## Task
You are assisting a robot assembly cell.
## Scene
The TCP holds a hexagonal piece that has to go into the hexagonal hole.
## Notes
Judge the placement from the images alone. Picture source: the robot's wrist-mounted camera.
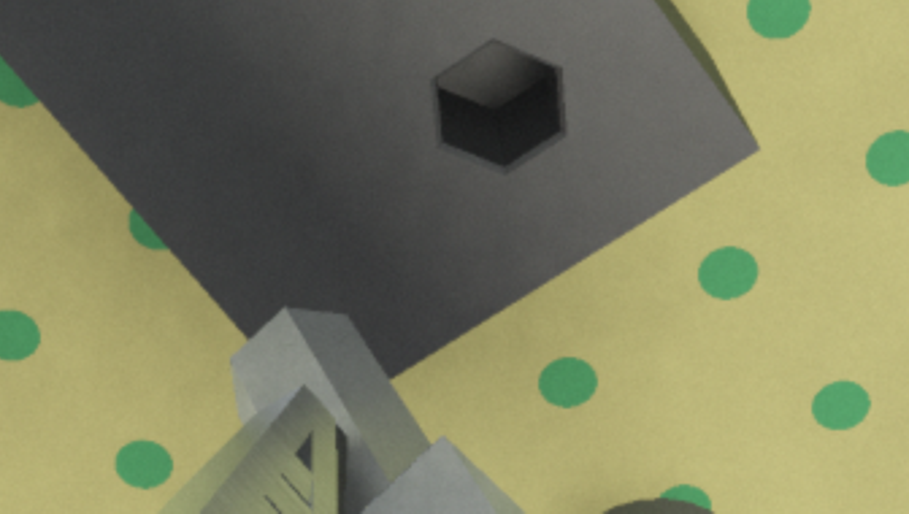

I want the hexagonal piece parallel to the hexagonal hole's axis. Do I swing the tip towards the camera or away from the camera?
Away

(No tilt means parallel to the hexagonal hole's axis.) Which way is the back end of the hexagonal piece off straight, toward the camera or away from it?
Away from the camera, by 5°.

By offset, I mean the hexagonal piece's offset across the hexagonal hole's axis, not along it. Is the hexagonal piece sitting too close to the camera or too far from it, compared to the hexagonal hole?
Too far

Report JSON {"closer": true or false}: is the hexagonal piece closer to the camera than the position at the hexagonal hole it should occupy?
{"closer": false}

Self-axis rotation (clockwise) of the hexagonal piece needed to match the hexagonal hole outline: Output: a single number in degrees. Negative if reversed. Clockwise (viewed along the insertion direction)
0

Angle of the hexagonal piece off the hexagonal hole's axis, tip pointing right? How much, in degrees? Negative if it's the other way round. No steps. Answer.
-24

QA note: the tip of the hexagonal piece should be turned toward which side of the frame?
Right

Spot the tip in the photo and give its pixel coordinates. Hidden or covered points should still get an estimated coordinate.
(290, 360)

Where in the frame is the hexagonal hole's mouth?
(499, 108)

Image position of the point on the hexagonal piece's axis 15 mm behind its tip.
(344, 455)

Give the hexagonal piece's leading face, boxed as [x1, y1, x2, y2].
[235, 310, 343, 408]

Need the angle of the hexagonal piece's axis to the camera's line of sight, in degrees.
44°

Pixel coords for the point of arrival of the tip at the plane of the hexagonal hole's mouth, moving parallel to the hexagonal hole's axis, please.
(299, 271)
